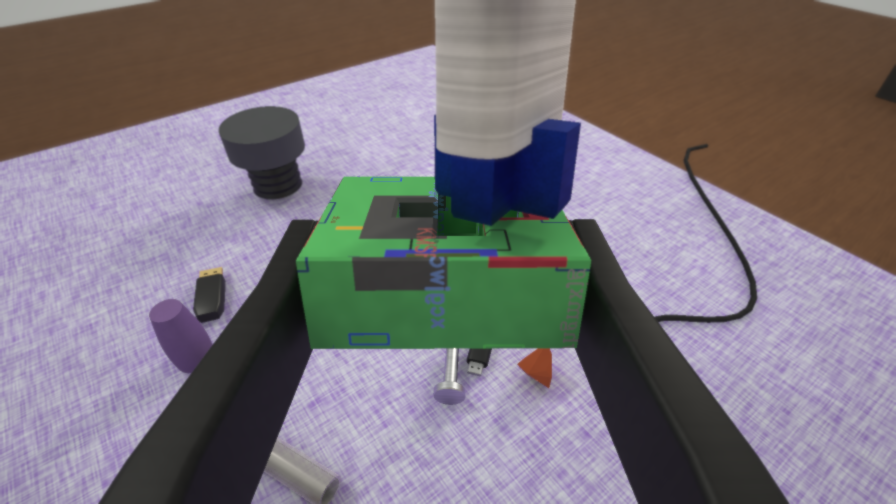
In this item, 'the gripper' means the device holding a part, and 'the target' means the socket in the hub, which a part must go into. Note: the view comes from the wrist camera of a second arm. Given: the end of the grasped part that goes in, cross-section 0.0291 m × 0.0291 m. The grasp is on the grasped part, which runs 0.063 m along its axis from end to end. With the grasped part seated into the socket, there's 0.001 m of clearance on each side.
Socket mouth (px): (459, 206)
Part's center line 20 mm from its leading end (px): (506, 108)
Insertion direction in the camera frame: [0.00, 0.88, 0.47]
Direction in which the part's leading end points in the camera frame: [0.00, 0.88, 0.47]
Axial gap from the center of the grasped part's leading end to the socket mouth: 6.0 mm
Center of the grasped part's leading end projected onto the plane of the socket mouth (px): (499, 223)
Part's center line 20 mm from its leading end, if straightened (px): (506, 108)
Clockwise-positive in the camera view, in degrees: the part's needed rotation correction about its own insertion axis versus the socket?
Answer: -31°
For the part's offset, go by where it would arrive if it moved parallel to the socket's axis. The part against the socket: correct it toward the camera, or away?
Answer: away
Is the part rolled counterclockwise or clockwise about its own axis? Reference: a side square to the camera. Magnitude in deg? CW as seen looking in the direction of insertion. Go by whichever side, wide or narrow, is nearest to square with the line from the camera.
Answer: 23 degrees clockwise
